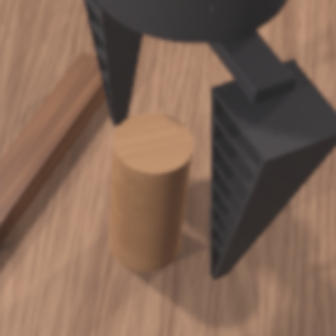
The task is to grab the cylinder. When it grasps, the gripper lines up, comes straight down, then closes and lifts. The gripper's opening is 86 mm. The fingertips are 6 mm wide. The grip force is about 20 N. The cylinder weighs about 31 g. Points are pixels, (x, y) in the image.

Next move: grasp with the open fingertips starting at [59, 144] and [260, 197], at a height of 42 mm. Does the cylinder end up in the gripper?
Yes
